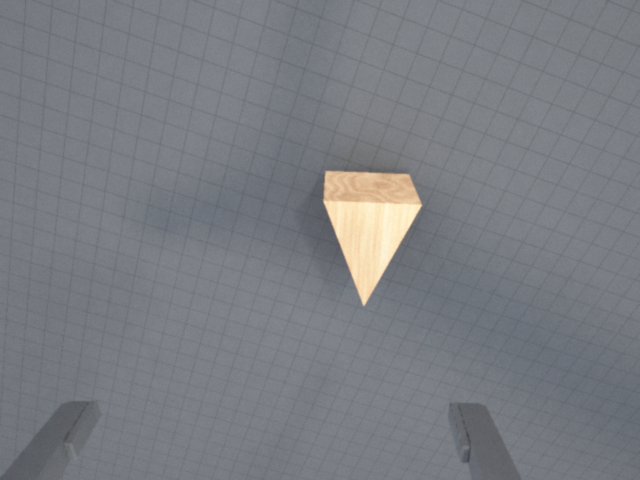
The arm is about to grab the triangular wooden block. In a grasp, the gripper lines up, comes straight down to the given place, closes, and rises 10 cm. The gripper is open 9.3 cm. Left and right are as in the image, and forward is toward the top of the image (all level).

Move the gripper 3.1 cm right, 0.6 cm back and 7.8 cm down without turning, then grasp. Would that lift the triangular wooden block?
Yes

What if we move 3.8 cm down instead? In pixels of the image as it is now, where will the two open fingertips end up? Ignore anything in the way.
[149, 323] and [424, 322]

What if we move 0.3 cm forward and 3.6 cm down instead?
[145, 320] and [426, 320]

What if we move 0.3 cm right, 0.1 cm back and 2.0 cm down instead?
[138, 362] and [443, 363]

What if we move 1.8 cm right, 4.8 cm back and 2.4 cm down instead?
[206, 457] and [470, 460]
